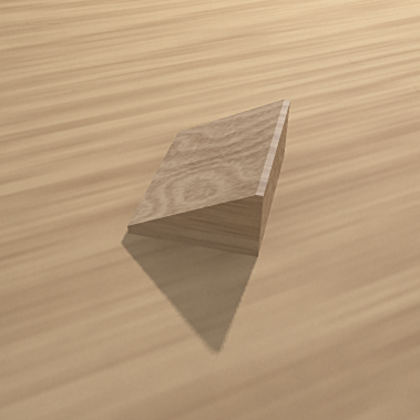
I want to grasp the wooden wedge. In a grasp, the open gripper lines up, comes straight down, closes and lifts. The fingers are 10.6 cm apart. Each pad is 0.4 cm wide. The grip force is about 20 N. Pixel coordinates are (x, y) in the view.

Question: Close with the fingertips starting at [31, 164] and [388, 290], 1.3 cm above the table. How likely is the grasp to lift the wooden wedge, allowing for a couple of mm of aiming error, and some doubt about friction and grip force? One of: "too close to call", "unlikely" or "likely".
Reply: unlikely
